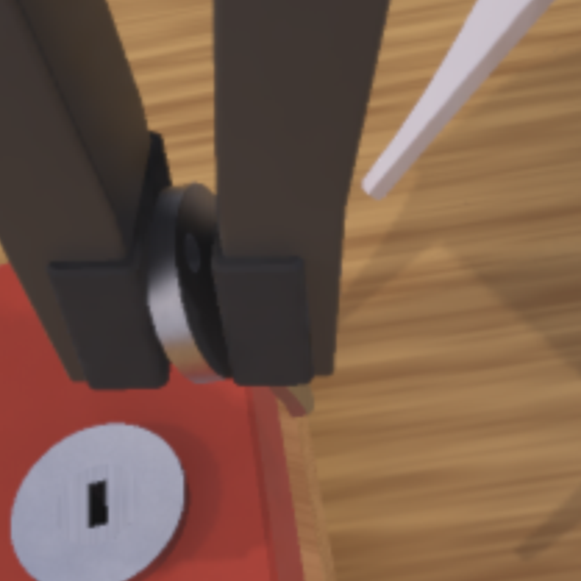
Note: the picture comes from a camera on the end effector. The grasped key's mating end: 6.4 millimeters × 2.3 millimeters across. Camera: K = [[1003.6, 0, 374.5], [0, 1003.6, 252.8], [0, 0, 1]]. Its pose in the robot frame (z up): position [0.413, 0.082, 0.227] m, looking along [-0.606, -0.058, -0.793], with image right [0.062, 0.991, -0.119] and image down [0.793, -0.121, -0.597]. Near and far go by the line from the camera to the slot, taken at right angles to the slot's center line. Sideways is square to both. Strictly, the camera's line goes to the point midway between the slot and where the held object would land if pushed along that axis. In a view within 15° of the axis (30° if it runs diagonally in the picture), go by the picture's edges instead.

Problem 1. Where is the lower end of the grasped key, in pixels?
(305, 404)
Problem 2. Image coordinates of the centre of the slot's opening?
(97, 503)
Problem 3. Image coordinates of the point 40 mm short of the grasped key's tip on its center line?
(193, 273)
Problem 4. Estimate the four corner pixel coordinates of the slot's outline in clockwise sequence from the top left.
(87, 484), (106, 479), (108, 524), (88, 529)
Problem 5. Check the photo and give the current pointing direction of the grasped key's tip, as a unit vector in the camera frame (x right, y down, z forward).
[0.24, 0.48, 0.85]
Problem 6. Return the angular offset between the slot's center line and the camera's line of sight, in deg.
31.5°
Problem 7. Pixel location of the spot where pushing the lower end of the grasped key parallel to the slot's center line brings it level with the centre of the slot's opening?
(316, 434)
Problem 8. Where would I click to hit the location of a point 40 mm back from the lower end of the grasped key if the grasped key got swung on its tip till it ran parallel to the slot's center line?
(241, 228)
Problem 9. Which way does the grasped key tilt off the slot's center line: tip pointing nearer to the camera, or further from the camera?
Further
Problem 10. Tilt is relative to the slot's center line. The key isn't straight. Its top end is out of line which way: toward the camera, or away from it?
toward
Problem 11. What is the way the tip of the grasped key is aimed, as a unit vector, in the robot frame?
[-0.12, 0.13, -0.98]
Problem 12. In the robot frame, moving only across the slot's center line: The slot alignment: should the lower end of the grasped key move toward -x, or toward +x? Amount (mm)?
+x, 7.2 mm
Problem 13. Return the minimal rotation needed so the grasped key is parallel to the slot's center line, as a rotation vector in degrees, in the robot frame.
[-8, -7, 0]
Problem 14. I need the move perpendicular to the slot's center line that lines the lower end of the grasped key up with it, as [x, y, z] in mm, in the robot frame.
[7.2, -32.4, 0.0]
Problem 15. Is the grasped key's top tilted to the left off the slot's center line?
Yes
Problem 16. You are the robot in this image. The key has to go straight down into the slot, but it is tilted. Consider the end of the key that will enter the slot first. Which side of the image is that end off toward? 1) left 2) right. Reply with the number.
2
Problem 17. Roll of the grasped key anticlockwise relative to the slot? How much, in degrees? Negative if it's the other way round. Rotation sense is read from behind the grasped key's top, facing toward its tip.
-9.5
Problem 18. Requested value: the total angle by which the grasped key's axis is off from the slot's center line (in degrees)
10.4°
